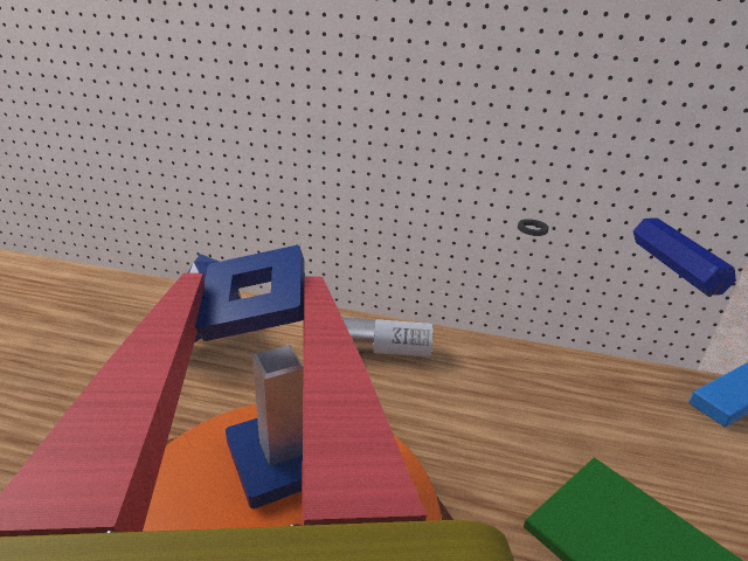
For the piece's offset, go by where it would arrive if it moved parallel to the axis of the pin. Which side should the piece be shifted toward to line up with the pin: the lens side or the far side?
the lens side
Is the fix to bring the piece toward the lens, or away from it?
Toward the lens, 20.9 mm.
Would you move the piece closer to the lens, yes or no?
Yes
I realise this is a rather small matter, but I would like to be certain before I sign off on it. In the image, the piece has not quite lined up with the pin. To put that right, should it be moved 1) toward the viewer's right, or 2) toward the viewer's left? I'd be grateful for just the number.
1
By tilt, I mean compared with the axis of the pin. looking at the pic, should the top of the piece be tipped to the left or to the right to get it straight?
right
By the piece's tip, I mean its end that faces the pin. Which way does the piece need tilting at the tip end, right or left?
Left
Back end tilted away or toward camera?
toward
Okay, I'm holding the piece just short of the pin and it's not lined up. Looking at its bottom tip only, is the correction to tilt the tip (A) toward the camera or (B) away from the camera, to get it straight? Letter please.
A
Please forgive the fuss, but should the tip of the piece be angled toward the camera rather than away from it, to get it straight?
Yes
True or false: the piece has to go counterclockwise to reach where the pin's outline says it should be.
True.
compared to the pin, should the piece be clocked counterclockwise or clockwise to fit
counterclockwise
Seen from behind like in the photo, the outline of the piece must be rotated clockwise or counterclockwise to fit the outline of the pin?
counterclockwise
